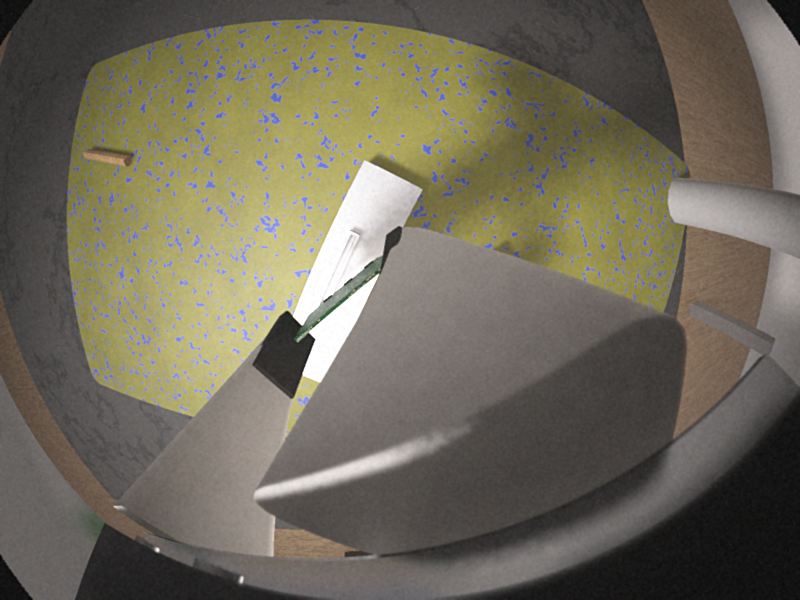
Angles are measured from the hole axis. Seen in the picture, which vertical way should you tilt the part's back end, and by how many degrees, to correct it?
Down, 13°
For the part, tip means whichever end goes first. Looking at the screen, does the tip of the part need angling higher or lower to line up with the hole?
Higher
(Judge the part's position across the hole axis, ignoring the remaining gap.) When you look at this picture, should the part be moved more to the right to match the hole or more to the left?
left
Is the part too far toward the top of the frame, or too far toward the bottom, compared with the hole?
Too far toward the bottom
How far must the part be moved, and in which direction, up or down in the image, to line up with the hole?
3.5 mm up
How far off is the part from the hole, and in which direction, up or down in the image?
3.5 mm down
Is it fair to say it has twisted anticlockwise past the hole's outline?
No
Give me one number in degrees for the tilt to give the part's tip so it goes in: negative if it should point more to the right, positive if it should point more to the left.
-8°
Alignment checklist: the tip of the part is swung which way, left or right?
left
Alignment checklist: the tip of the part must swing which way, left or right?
right
